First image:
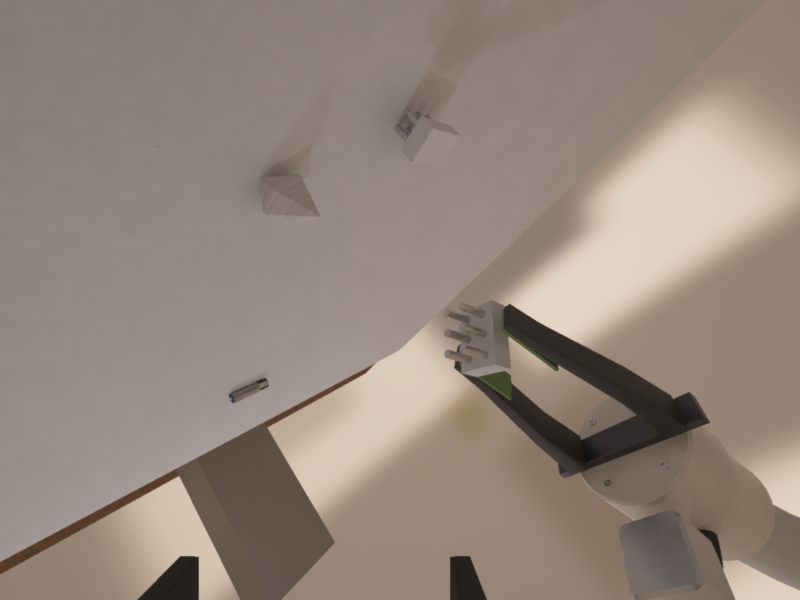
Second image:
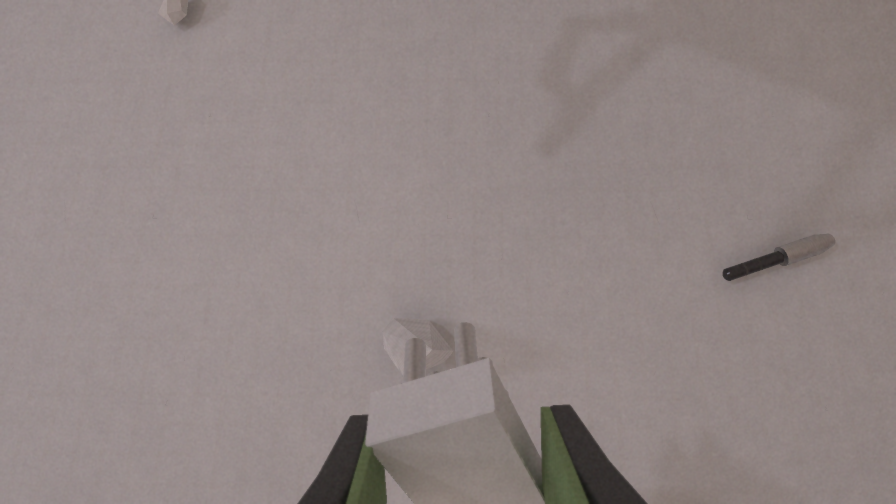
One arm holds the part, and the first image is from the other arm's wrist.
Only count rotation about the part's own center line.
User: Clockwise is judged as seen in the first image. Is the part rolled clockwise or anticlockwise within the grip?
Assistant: Clockwise
